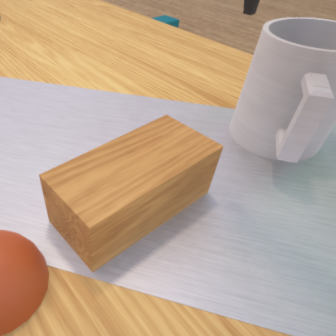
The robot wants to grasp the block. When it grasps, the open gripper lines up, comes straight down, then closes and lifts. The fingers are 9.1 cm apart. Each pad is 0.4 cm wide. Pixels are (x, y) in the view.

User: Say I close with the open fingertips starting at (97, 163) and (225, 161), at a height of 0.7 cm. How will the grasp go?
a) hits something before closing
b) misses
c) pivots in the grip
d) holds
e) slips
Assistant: e
